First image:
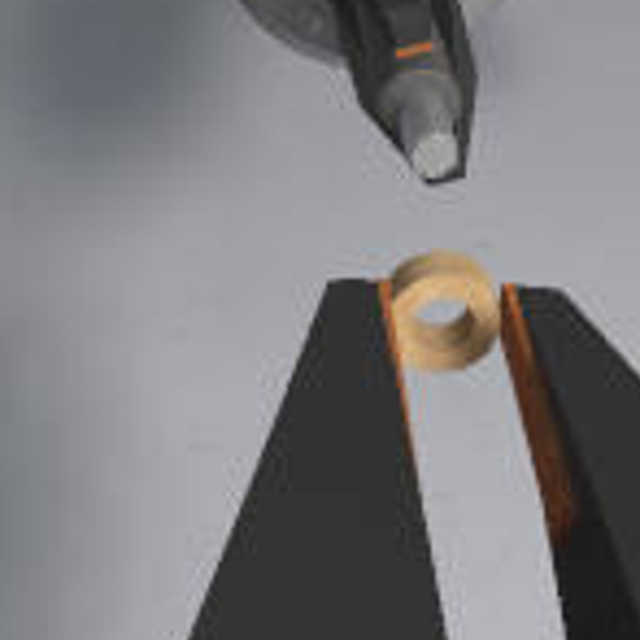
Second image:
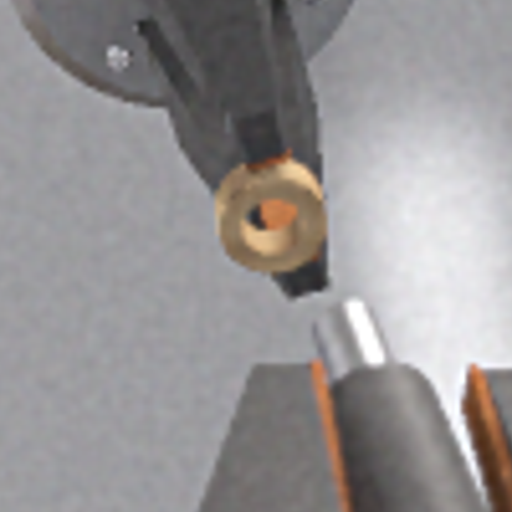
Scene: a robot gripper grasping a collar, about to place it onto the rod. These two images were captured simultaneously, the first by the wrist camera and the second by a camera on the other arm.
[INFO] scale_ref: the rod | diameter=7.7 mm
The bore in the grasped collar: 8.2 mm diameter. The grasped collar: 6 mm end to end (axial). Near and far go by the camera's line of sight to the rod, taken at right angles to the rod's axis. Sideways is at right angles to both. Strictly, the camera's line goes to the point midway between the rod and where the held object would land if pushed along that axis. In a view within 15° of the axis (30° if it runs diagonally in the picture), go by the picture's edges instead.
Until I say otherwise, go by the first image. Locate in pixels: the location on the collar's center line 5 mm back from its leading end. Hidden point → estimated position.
[442, 320]
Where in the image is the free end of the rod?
[433, 158]
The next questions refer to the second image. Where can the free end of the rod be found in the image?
[343, 326]
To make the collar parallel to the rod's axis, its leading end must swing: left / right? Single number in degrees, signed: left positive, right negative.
-5
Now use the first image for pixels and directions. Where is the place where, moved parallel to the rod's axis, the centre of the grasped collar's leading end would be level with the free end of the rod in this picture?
[412, 178]
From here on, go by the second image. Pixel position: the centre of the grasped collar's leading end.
[273, 227]
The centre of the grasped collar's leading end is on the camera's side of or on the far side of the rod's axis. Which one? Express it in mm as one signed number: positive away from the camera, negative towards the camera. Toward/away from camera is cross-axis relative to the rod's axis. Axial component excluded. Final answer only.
2
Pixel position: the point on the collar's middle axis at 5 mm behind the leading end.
[269, 209]
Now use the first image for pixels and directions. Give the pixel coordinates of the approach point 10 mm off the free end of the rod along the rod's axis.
[442, 195]
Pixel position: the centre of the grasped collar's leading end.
[438, 298]
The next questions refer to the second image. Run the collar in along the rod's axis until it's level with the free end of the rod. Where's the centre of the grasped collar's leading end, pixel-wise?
[319, 353]
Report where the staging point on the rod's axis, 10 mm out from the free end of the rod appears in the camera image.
[325, 279]
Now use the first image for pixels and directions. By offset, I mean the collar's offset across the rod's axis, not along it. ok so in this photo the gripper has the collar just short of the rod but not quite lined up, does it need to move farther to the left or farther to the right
farther to the right
